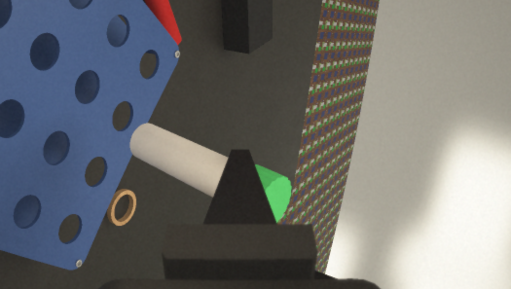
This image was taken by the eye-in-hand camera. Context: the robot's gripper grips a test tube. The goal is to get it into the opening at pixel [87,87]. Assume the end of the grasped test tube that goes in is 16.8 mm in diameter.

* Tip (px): (143, 140)
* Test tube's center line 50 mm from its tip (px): (222, 178)
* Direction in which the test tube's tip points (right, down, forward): [-0.75, -0.35, 0.56]
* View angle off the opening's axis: 44°
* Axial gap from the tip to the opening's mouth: 46.0 mm
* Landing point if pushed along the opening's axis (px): (77, 119)
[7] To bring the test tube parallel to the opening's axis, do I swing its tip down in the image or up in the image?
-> Down
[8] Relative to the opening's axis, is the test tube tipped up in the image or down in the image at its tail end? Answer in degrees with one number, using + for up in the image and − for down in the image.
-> -5
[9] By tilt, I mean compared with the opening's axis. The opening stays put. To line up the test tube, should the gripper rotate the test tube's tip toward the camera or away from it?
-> Rotate the tip 10° toward the camera.
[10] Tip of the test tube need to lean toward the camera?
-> Yes
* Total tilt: 11°
